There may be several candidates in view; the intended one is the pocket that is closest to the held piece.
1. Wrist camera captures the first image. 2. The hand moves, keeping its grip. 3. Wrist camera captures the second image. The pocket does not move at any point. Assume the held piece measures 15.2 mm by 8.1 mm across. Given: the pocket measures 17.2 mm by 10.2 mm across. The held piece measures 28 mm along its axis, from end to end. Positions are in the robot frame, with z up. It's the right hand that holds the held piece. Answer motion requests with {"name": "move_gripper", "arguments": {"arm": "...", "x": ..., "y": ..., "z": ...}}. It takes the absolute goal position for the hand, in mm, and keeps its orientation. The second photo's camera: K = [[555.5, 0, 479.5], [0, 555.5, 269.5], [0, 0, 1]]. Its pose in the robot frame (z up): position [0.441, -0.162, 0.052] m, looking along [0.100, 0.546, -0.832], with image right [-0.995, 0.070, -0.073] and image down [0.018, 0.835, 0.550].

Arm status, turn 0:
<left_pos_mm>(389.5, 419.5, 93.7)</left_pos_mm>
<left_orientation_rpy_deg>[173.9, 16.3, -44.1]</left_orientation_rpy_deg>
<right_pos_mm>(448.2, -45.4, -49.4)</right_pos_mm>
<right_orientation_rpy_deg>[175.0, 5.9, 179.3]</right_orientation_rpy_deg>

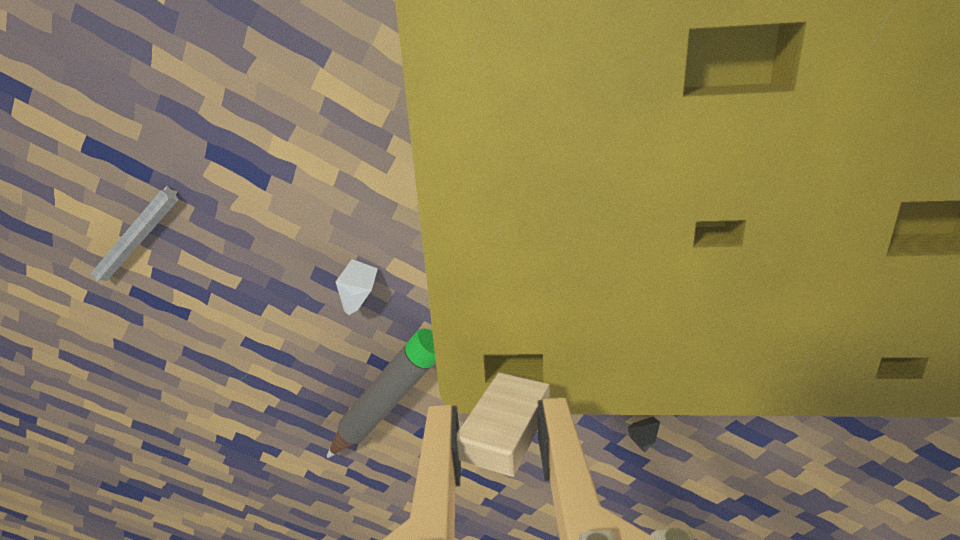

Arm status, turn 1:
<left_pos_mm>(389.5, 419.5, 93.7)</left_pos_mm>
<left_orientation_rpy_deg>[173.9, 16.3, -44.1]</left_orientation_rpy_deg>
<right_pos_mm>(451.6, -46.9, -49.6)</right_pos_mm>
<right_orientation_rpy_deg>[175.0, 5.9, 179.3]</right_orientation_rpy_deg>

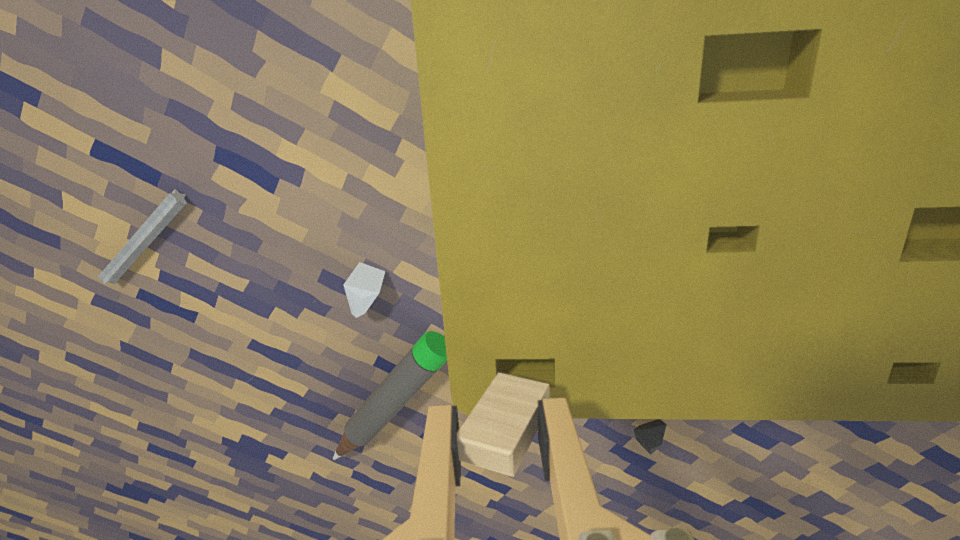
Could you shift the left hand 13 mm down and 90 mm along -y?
{"name": "move_gripper", "arguments": {"arm": "left", "x": 389.5, "y": 329.5, "z": 80.7}}
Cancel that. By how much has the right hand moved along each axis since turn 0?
(3.4, -1.5, -0.2)
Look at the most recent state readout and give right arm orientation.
[175.0, 5.9, 179.3]
